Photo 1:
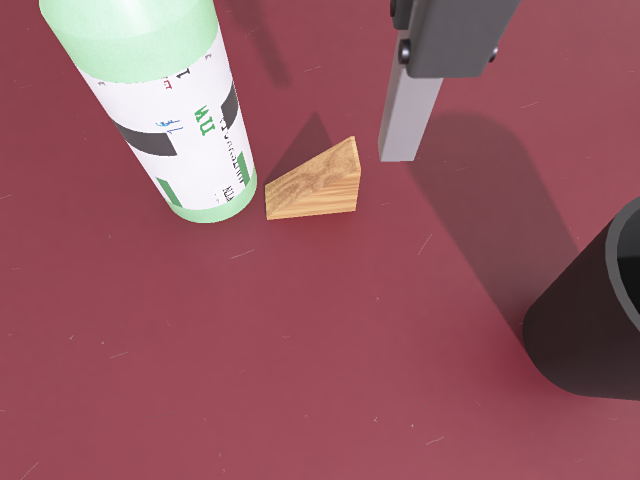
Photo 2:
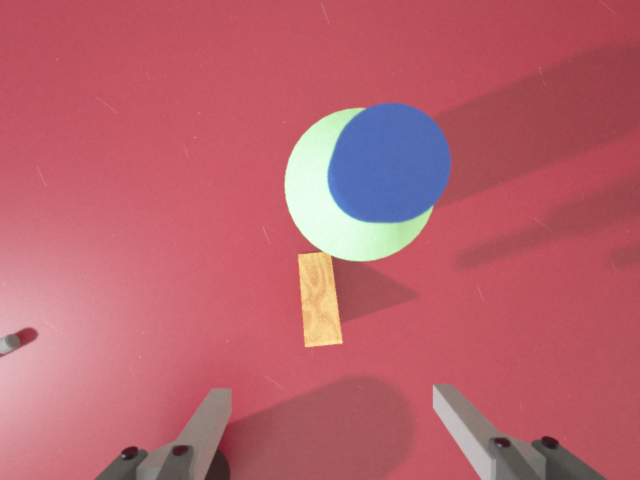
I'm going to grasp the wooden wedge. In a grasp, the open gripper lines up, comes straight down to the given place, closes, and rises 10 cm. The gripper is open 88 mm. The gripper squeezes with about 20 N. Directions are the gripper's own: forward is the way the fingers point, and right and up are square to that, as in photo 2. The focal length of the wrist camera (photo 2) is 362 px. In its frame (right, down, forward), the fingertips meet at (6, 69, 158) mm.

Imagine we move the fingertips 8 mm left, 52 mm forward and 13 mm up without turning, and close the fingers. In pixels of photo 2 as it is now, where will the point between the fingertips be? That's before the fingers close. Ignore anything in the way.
(313, 333)

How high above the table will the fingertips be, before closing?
43 mm

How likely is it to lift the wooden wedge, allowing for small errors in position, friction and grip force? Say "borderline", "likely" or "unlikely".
unlikely

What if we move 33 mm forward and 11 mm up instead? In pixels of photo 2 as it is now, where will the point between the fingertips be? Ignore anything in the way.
(328, 346)

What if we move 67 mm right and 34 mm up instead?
(486, 320)

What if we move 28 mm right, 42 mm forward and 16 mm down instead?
(379, 388)

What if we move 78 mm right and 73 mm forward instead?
(446, 340)

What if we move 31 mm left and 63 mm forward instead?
(274, 349)

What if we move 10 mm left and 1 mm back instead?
(310, 399)
